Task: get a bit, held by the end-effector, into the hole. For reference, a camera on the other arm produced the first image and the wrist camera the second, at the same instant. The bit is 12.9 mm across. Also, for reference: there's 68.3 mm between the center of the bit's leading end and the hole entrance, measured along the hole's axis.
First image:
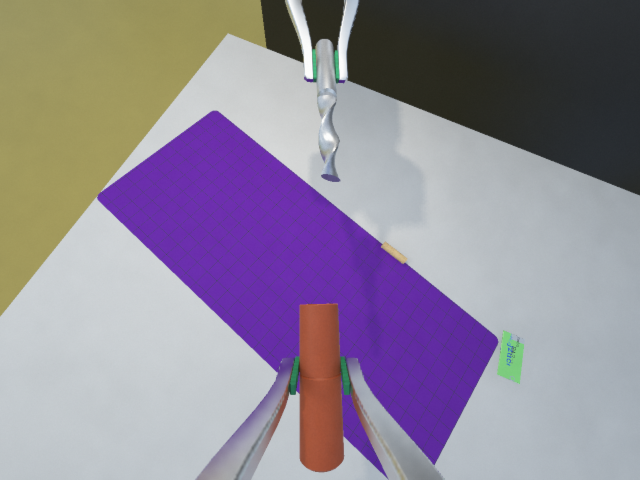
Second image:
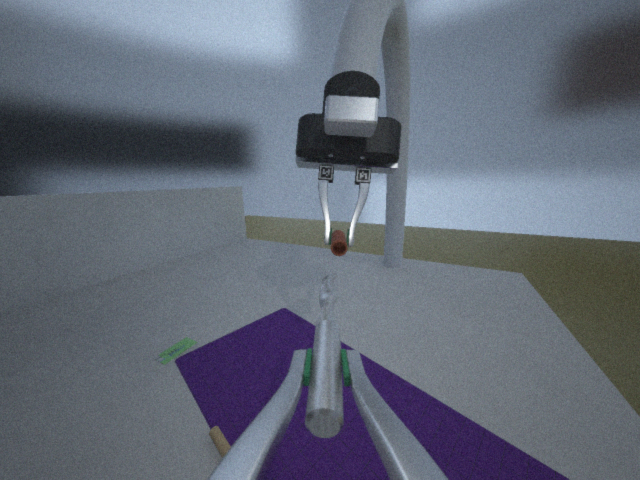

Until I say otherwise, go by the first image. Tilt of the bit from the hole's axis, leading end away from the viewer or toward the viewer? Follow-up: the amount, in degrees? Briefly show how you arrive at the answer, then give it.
If it were straight, the bit would be seen about 120° from end-on
It's seen about 124° from end-on
Its back end leans 124 - 120 = 4° away from the viewer, so its leading end points toward the viewer
=> toward, 4°
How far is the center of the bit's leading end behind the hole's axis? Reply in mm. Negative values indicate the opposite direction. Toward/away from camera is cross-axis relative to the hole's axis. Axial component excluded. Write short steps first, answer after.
The first image: leading end at (330, 178), hole at (318, 304)
The second image: leading end at (329, 278), hole at (339, 248)
Let g be the gap along the axis, d the offset away from the first image's camera, and s the offset to the right in the first image
s ≈ 8.1 mm
In the first image it looks 68.4 mm out along the axis: 1.0 g + 0.01 d = 68.4
In the second image it looks 22.2 mm out along the axis: 0.26 g + 0.95 d - 0.2 s = 22.2
Solving: g = 68.3 mm, d = 6.4 mm
=> 6.4
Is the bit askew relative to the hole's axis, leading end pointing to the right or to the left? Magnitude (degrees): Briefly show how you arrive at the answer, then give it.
Leading end at (330, 178)
50 mm back along its center line: (327, 110)
If it were straight, that would be at (328, 105)
The difference has a component of 0.7 px to the left
At about 1.6 px/mm, that's 0.7 / 1.6 = 0.4 mm
Its back end leans asin(0.4 / 50) = 0° that way
=> 0°
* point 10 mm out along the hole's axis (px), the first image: (318, 282)
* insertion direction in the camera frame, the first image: [0.02, 0.97, -0.26]
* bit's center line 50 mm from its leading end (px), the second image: (328, 317)
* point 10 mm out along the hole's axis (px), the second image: (339, 250)
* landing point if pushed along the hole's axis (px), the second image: (330, 253)
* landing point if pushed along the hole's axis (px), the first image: (335, 303)
